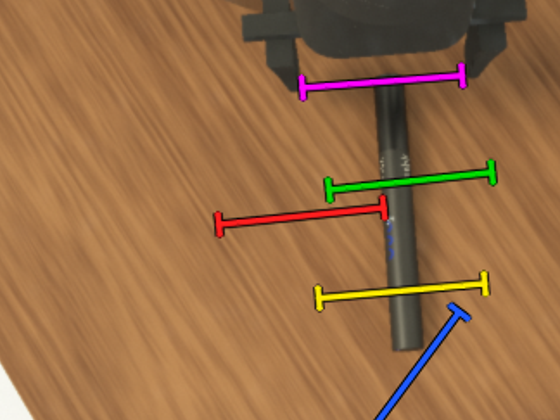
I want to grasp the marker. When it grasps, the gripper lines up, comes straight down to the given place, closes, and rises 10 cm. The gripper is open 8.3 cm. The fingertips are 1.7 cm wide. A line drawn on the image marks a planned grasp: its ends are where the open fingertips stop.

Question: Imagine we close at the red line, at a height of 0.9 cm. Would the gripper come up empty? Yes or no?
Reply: Yes
